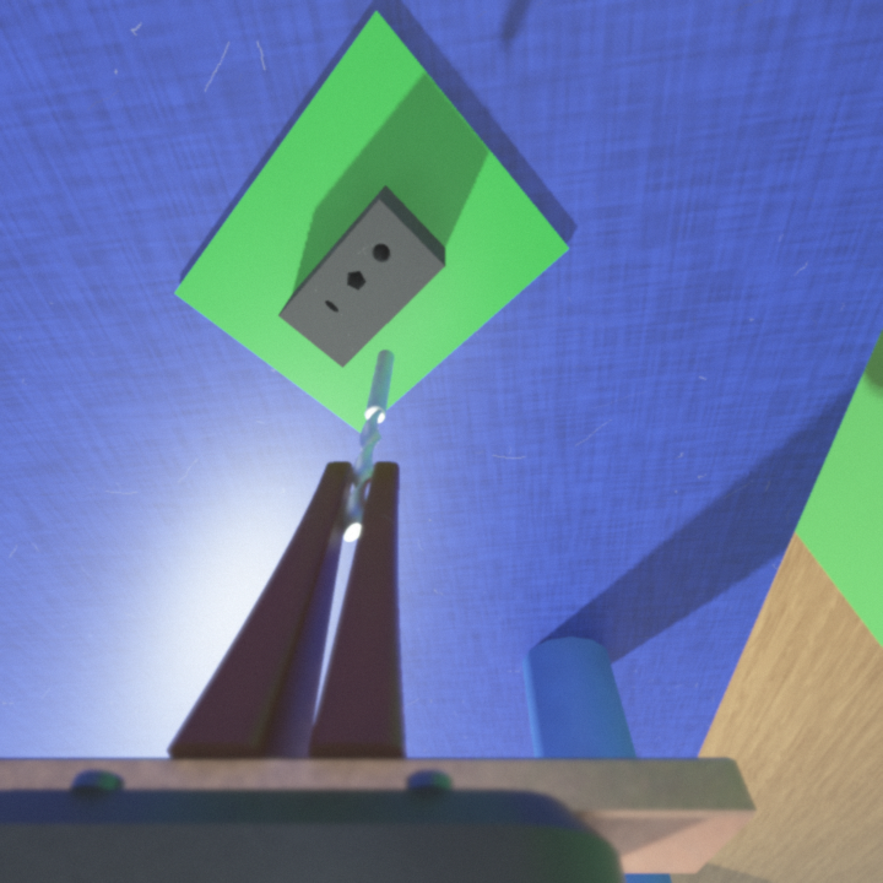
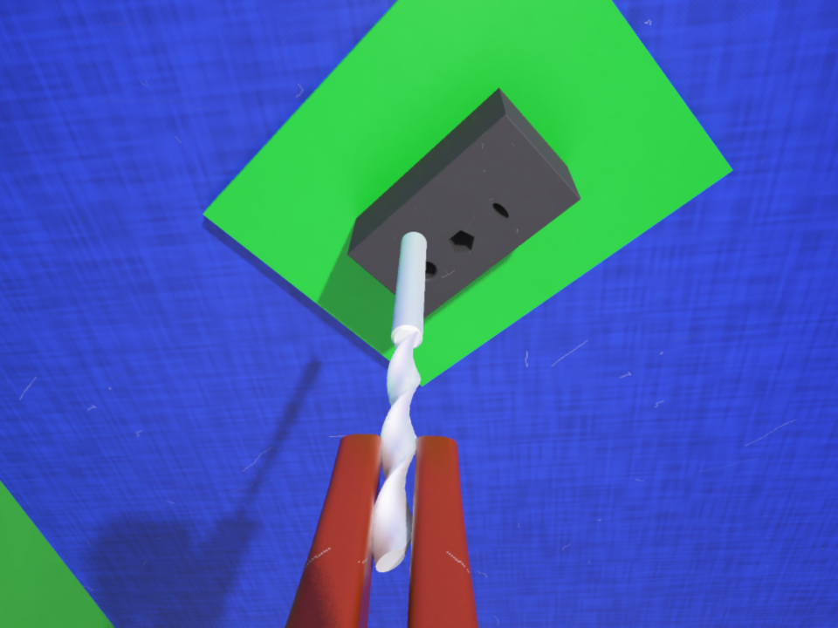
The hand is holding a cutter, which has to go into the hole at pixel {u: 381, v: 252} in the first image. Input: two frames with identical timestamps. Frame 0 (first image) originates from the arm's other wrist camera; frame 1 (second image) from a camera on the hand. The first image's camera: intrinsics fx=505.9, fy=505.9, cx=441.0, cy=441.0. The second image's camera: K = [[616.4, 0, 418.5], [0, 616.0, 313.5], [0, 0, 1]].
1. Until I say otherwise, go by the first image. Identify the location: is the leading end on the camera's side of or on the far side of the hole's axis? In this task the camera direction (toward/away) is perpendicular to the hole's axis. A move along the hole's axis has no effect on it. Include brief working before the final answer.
The first image: leading end at (386, 356), hole at (381, 252)
The second image: leading end at (413, 241), hole at (425, 271)
Let g be the gap along the axis, d the offset away from the first image's camera, and s the offset to the right in the first image
s ≈ 9.6 mm
In the first image it looks 30.0 mm out along the axis: 0.3 g + 0.95 d - 0.08 s = 30.0
In the second image it looks -6.4 mm out along the axis: 0.53 g - 0.82 d - 0.23 s = -6.4
Solving: g = 28.3 mm, d = 23.4 mm
Answer: Far side

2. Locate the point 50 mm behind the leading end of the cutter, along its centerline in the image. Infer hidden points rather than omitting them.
(368, 448)

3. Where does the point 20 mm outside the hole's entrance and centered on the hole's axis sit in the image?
(375, 271)

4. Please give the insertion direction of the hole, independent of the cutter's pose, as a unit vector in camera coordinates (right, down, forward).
[0.00, -0.60, 0.80]

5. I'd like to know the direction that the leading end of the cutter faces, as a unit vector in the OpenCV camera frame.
[0.00, -0.60, 0.80]

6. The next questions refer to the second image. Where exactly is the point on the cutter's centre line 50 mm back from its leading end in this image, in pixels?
(402, 397)

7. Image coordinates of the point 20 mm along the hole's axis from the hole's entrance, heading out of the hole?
(424, 312)

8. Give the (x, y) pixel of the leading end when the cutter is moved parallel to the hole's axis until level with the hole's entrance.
(417, 188)

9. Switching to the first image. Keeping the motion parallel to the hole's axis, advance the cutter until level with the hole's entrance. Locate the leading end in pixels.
(392, 321)
